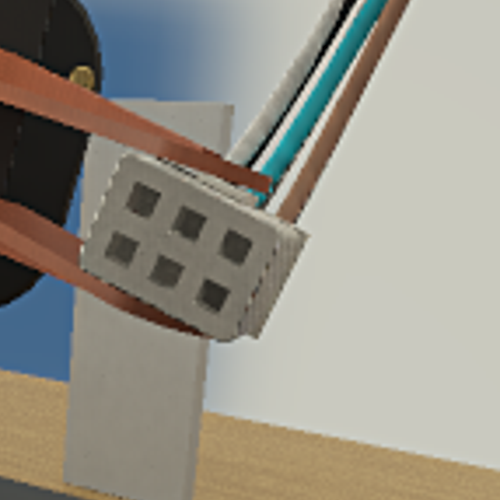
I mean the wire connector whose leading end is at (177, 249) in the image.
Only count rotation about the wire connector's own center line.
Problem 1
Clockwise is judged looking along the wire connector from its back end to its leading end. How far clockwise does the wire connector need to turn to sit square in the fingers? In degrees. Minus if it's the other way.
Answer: 7
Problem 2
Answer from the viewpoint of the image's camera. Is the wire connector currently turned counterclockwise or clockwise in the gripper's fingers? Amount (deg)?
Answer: 7° clockwise
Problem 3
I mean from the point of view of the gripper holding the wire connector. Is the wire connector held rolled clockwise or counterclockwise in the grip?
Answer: counterclockwise
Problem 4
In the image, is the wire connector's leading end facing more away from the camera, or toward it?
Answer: toward
